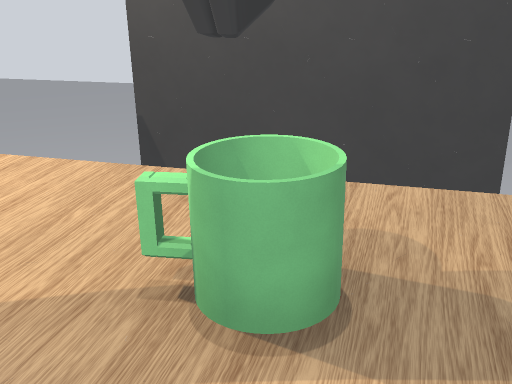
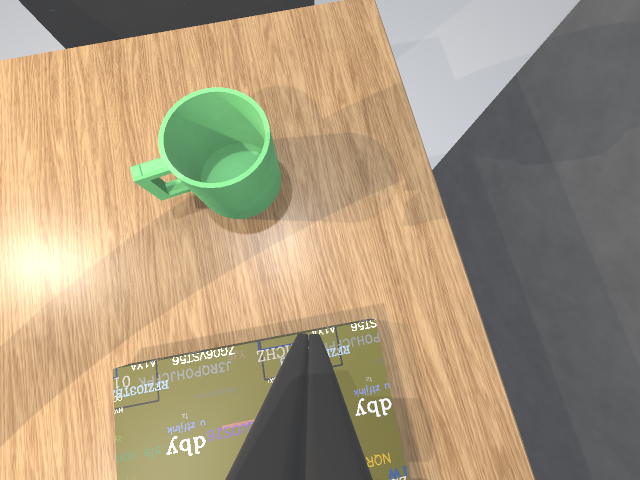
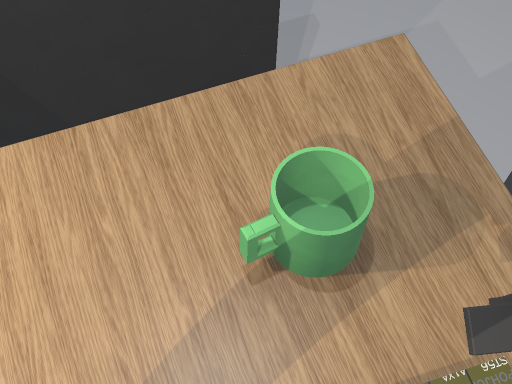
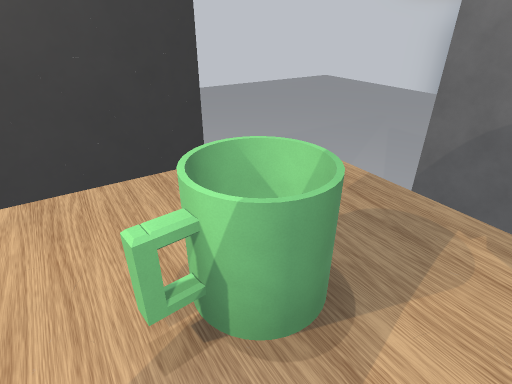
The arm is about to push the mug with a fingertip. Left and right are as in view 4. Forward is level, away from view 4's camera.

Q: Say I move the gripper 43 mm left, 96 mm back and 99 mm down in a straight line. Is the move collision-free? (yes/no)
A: yes
